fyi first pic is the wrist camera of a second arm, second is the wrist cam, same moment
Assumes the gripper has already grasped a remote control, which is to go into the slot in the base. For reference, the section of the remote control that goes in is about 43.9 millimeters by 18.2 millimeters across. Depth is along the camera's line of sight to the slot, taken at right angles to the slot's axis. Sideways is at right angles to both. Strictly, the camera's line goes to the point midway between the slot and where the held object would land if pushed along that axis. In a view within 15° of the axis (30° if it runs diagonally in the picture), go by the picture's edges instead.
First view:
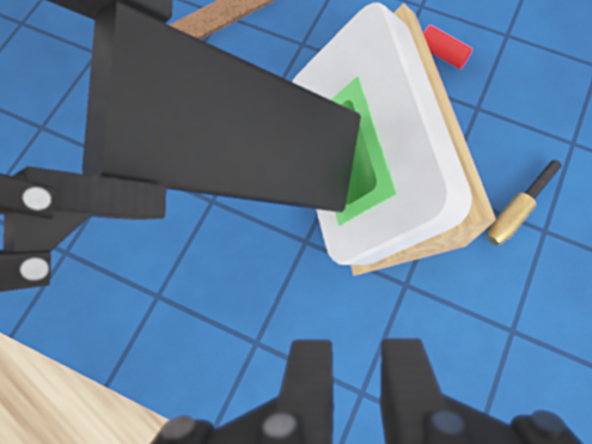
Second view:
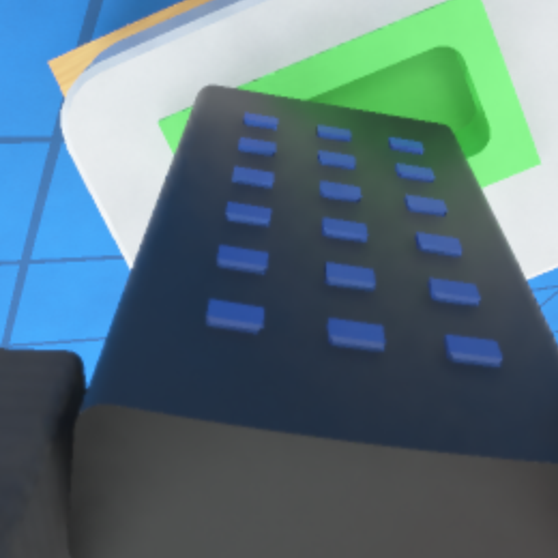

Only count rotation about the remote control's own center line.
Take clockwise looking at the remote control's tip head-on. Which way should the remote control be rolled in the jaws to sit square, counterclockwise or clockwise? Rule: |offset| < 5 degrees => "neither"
Clockwise

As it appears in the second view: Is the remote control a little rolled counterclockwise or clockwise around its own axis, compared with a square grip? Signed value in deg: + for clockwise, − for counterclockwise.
11

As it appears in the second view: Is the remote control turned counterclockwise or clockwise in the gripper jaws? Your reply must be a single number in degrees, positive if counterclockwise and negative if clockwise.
-11

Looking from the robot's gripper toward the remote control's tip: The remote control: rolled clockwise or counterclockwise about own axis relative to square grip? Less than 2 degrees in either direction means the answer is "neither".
Clockwise
